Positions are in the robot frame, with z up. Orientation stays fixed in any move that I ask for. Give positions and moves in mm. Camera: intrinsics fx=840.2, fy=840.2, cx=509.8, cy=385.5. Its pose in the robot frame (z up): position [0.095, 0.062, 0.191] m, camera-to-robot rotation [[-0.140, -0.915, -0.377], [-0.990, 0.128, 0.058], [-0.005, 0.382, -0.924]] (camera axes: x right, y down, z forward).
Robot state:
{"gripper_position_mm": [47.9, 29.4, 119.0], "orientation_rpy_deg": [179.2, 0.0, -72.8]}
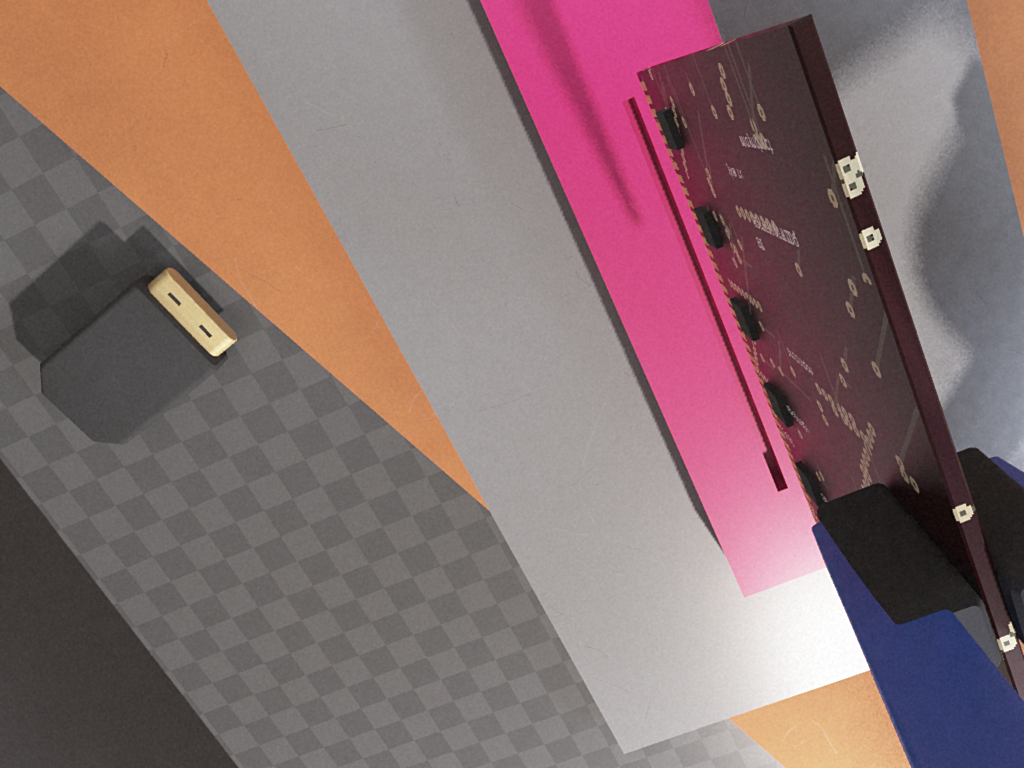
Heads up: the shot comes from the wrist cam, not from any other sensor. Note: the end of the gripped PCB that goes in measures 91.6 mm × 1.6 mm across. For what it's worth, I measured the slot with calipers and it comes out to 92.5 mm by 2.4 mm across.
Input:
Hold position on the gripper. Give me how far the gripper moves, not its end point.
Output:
[0.0, 0.0, 0.0]

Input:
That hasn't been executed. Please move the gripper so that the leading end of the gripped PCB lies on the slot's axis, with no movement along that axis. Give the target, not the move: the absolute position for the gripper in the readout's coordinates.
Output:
[40.6, 26.9, 119.0]

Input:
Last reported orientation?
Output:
[179.2, 0.0, -72.8]
